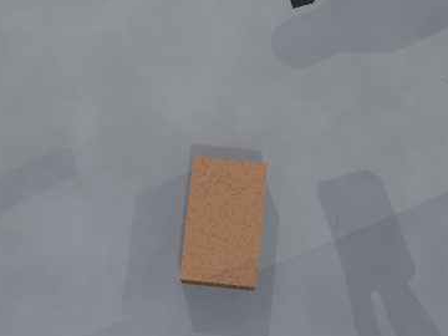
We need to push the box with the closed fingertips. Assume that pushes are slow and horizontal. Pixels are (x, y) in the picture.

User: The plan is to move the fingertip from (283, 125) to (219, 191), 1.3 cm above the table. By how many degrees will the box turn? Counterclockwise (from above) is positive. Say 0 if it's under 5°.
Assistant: 17
